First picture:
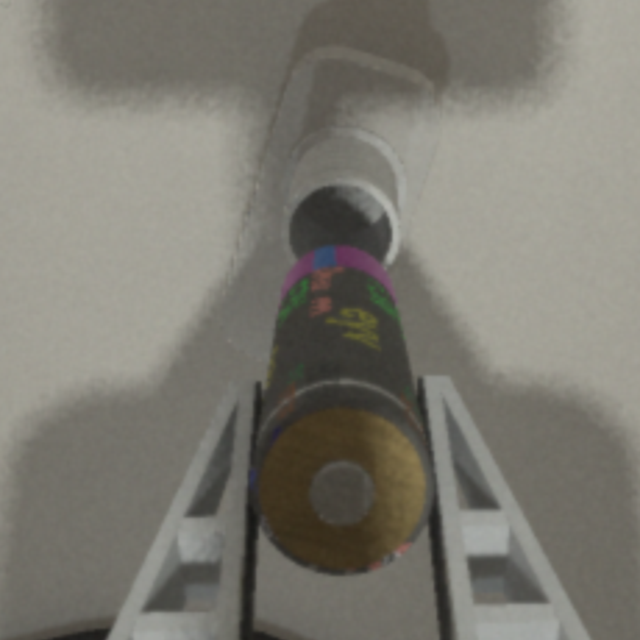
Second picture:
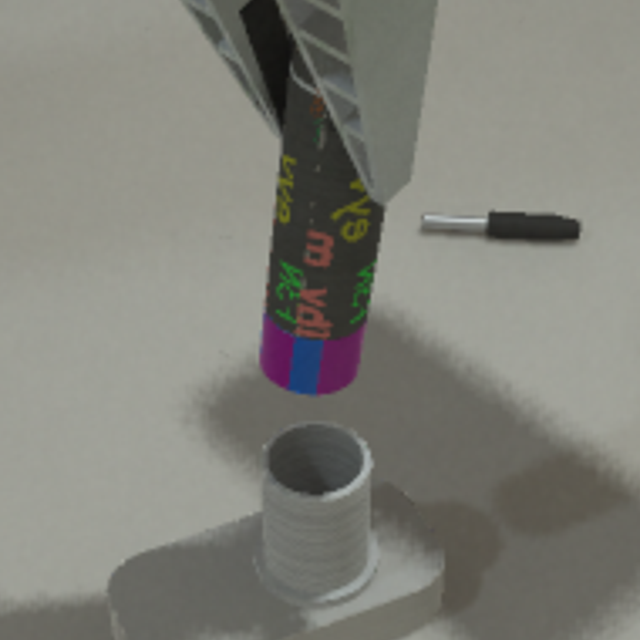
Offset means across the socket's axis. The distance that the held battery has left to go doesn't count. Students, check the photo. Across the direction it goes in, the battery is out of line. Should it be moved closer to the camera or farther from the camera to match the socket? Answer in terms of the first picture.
Closer
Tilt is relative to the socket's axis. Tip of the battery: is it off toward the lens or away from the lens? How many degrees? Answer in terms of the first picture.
Away from the lens, 7°
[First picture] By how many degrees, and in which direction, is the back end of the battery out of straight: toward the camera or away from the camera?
7°, toward the camera
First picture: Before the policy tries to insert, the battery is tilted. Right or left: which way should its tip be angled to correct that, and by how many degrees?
Right, 2 degrees
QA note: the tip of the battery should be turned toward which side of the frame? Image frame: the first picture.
Right
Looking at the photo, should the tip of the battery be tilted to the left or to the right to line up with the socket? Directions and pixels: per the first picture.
To the right.
